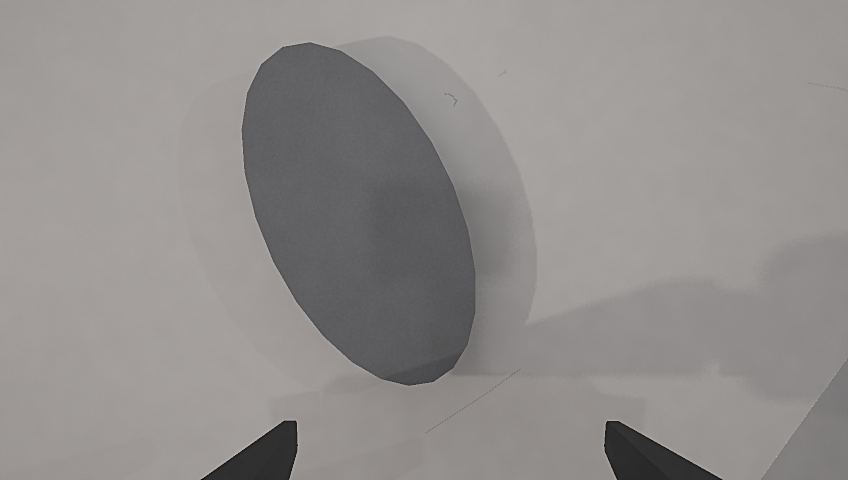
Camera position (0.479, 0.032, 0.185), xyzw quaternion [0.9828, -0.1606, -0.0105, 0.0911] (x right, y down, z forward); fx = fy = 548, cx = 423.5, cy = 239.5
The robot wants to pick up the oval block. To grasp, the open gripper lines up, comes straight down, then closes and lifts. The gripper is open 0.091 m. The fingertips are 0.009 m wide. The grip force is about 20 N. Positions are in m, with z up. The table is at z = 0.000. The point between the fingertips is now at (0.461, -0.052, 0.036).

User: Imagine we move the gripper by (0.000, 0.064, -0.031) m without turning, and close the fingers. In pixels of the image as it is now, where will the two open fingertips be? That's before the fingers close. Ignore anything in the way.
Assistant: (247, 216) and (523, 217)

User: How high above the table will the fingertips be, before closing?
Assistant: 0.005 m

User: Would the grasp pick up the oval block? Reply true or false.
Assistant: true
